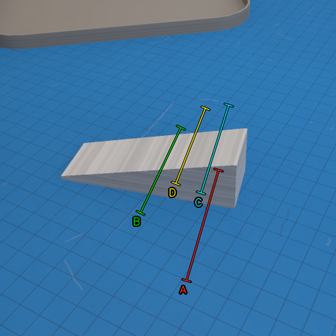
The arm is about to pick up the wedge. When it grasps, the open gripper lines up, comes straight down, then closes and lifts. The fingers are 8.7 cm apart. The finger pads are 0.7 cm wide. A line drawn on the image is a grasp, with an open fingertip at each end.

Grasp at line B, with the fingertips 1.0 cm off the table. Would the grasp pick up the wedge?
Yes
